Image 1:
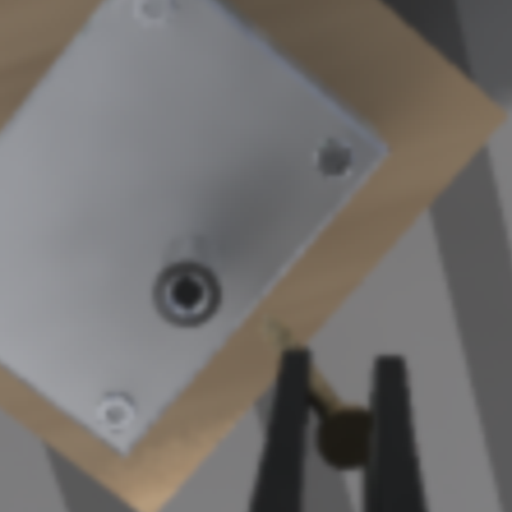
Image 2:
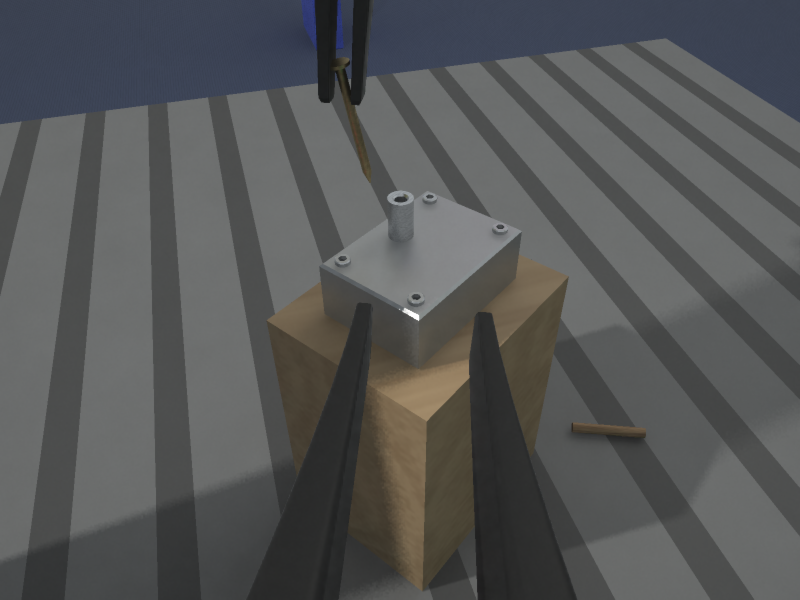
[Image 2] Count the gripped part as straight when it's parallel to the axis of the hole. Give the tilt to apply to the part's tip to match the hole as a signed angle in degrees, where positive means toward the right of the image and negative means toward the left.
-10.7°

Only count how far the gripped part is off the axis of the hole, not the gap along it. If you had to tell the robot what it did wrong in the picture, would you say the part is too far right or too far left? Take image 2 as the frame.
I'd say it's too far left.

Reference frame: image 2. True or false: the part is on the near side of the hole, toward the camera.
False
